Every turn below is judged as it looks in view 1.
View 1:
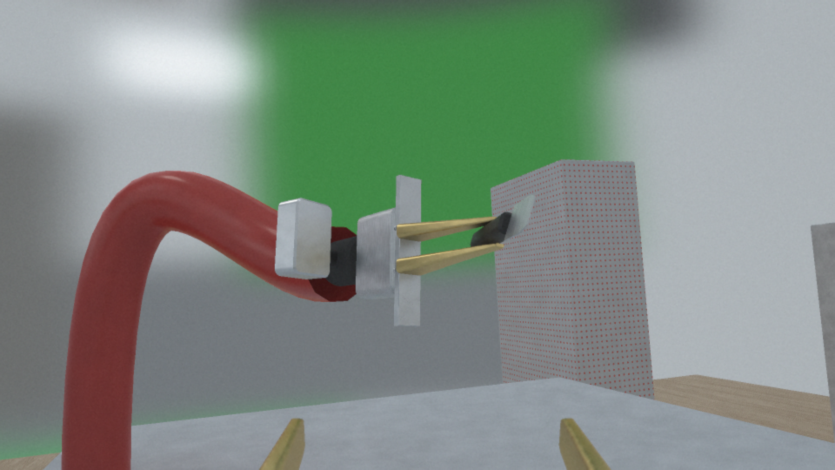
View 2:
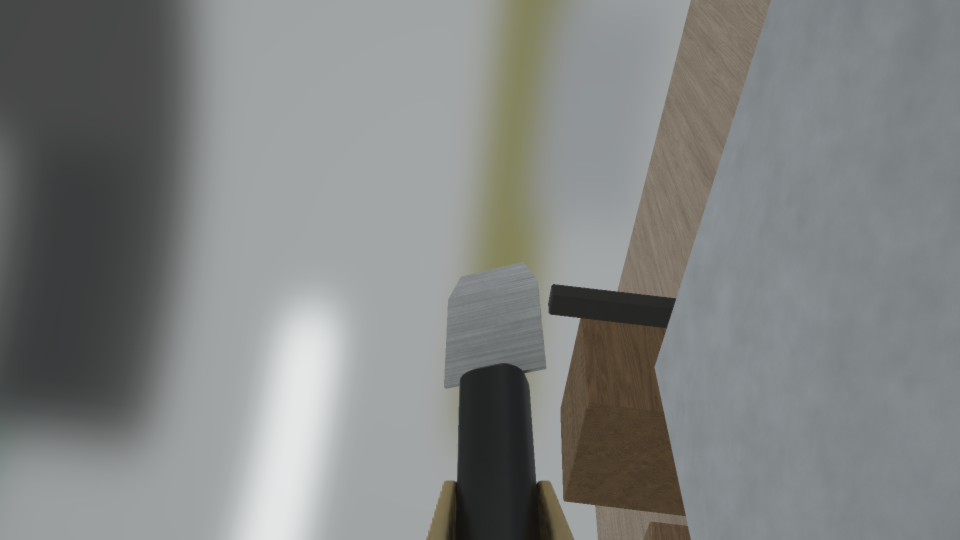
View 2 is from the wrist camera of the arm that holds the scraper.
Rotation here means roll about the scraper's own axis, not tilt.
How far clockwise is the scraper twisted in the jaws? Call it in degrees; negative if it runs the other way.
17.6
